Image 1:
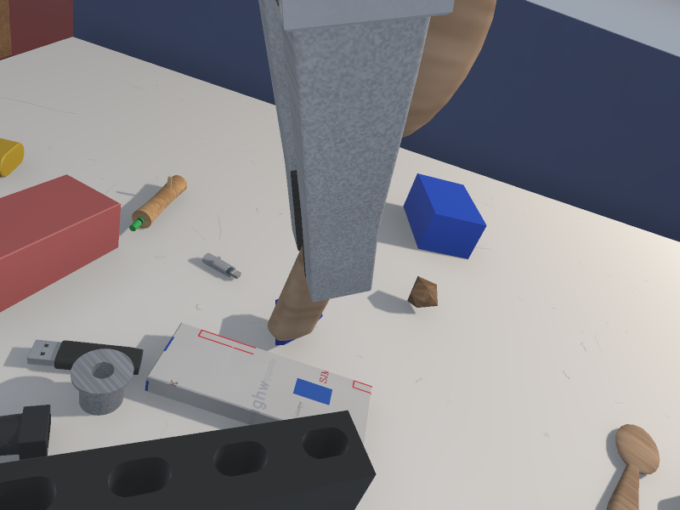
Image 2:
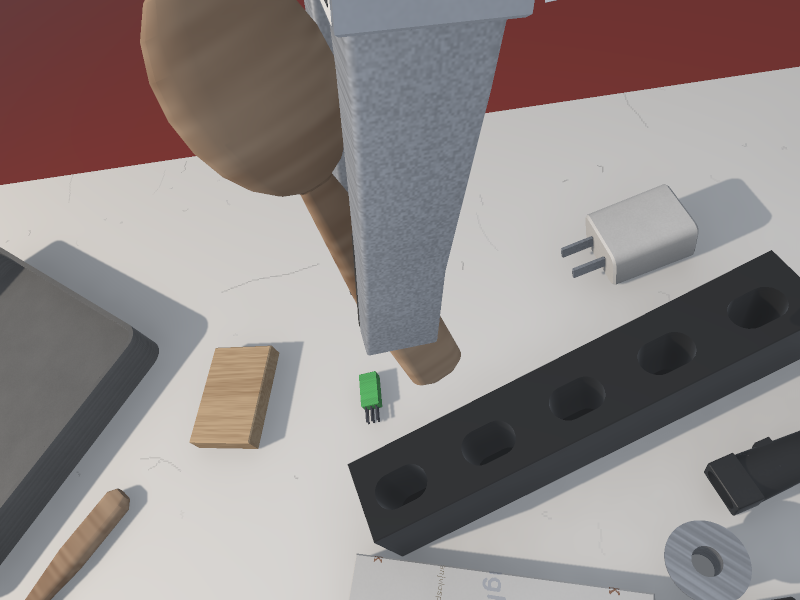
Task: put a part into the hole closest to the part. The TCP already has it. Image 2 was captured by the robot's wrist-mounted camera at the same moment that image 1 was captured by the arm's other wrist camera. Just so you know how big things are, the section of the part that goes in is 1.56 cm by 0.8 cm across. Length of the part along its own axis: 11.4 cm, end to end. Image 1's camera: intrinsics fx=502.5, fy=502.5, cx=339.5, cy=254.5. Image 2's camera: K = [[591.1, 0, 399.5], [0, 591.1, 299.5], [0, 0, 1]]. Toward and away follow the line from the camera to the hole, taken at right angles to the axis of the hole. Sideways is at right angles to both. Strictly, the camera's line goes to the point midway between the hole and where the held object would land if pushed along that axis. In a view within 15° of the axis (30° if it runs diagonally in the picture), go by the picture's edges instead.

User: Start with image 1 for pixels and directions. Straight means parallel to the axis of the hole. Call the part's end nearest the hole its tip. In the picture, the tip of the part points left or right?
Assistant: left
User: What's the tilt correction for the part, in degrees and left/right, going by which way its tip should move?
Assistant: 5.2° right
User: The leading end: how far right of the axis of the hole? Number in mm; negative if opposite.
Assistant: 1.6
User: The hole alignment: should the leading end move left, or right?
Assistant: Left
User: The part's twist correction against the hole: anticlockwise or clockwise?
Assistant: The twist correction is clockwise.
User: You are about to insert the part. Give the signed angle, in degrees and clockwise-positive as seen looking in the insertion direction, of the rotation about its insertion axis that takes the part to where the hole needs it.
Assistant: +7.0°
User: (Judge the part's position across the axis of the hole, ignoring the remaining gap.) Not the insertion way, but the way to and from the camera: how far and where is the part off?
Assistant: 0.9 mm too far from the camera
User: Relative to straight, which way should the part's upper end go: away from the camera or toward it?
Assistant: Its upper end should go away from the camera.
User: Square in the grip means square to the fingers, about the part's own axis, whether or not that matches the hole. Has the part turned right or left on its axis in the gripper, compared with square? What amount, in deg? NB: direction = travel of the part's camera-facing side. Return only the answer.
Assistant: Right, 11.2°
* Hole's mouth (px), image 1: (241, 458)
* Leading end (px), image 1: (287, 333)
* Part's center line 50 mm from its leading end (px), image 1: (345, 215)
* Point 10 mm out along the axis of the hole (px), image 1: (245, 443)
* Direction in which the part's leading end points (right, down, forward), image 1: [-0.36, 0.70, 0.61]
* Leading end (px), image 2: (439, 371)
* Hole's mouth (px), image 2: (488, 442)
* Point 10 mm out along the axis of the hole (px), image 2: (483, 434)
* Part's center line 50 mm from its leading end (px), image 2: (366, 260)
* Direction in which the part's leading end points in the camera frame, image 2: [0.36, 0.56, 0.74]
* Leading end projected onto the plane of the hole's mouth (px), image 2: (483, 444)
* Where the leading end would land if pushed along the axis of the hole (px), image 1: (245, 457)
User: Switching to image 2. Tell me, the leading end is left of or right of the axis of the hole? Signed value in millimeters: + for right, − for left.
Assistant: -1.8
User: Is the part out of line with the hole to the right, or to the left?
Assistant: left
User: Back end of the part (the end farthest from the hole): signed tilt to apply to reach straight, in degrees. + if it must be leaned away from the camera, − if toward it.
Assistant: -7.1°
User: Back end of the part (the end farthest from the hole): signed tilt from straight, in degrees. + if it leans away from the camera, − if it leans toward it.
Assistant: 7.1°
